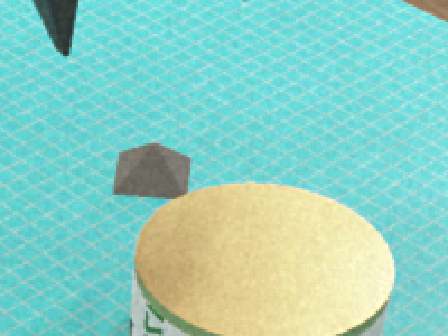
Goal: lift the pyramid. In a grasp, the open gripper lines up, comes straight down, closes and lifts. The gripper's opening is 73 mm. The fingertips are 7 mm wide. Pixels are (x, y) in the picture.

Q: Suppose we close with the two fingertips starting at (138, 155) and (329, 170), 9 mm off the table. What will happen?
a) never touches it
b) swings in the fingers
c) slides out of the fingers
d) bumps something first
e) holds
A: d
